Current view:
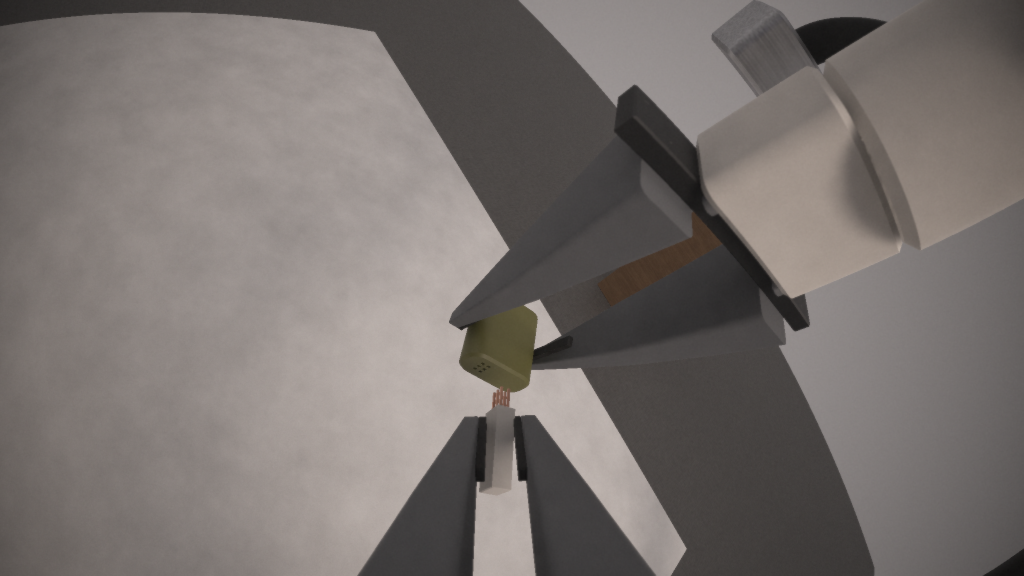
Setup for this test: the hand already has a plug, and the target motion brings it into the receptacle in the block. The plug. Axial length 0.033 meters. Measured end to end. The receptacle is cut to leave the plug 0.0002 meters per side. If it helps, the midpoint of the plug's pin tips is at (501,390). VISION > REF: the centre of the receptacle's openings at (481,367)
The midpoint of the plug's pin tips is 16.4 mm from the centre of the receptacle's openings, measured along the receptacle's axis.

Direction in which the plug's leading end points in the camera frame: [0.05, -0.76, 0.64]
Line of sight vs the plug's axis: 64°
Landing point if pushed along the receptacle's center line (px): (508,350)
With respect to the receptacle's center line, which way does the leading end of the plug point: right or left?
Left
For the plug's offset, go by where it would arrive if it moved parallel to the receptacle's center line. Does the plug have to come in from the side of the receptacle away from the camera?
No
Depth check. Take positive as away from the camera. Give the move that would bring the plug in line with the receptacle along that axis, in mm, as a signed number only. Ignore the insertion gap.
+15
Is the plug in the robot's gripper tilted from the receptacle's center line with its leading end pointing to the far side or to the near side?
Near side
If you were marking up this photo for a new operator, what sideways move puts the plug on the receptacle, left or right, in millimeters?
Left, 8 mm
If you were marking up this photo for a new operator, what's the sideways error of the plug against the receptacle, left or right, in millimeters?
Right, 8 mm
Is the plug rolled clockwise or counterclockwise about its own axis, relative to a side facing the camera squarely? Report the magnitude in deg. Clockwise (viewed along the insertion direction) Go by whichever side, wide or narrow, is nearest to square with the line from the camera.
Clockwise, 26°
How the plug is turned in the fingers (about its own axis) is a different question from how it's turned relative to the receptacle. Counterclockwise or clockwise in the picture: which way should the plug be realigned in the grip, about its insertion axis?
counterclockwise
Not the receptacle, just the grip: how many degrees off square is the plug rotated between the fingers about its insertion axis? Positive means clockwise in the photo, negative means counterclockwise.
28°
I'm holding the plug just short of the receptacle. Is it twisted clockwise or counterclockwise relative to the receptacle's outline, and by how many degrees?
Counterclockwise, 10 degrees.
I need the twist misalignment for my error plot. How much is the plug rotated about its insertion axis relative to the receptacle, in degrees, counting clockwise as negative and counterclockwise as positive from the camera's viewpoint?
10°
